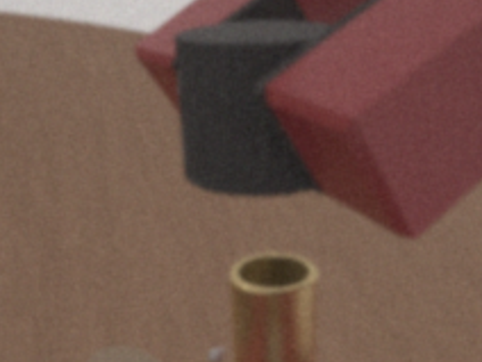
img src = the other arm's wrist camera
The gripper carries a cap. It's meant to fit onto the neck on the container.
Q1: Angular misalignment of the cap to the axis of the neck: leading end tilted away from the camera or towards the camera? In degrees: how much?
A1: 0°

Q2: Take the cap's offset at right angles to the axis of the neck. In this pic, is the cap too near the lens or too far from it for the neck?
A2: Too near

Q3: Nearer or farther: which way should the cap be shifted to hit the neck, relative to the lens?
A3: Farther
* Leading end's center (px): (262, 169)
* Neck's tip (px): (273, 271)
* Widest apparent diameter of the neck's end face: 88 px
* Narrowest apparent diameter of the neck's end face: 39 px
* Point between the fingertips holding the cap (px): (240, 123)
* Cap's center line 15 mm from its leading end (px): (259, 40)
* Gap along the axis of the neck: 15.4 mm
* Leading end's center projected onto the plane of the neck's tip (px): (264, 287)
